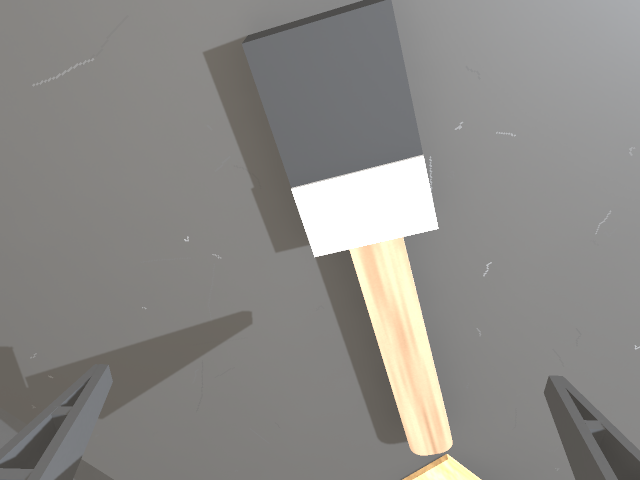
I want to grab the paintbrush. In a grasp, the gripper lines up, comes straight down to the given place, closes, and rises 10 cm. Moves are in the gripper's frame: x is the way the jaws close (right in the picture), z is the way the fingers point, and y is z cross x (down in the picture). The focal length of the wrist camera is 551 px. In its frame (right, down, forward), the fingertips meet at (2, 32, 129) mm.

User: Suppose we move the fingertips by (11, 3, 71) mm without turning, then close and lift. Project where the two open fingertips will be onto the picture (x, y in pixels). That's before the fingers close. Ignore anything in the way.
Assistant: (215, 232) and (508, 238)

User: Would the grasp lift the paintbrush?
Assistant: Yes
